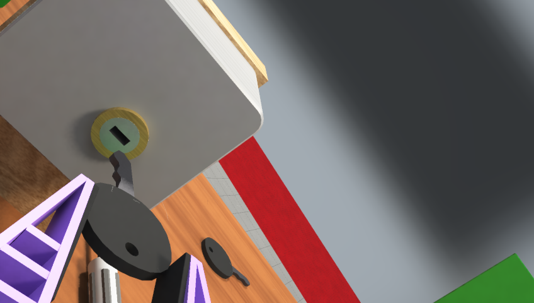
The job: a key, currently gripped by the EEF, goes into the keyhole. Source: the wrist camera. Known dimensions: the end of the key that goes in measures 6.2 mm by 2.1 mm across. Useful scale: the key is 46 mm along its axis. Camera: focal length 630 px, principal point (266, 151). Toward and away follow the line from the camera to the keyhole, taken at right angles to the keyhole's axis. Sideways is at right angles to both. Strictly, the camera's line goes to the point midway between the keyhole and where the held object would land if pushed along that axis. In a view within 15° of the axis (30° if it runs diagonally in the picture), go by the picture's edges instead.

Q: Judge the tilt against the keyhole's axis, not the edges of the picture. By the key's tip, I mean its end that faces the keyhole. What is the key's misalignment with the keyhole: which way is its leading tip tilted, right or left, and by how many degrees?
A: Left, 12 degrees

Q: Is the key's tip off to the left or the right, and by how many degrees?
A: The left, 12°

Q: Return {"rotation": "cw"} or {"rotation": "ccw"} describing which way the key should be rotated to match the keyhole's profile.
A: {"rotation": "cw"}

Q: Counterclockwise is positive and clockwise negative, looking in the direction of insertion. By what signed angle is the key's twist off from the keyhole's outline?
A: +8°

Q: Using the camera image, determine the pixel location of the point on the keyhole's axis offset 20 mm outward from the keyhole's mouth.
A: (110, 165)

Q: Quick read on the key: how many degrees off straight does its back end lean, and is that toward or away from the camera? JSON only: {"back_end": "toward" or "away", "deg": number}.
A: {"back_end": "away", "deg": 6}

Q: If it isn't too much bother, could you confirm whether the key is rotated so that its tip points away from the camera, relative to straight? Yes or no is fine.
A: No

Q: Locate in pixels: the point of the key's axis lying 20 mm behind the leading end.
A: (122, 198)

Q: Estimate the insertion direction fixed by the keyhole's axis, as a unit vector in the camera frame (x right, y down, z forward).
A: [-0.08, -0.44, 0.89]

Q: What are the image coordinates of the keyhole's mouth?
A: (119, 135)

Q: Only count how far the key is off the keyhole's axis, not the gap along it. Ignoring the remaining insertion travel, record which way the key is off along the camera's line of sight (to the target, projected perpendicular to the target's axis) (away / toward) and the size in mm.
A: Toward, 2 mm

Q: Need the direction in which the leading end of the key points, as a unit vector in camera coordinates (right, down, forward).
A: [-0.23, -0.57, 0.78]

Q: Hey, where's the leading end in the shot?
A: (119, 154)

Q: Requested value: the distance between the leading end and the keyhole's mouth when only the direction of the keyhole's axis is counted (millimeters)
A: 16

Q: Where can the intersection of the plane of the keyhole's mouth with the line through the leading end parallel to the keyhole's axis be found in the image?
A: (125, 131)
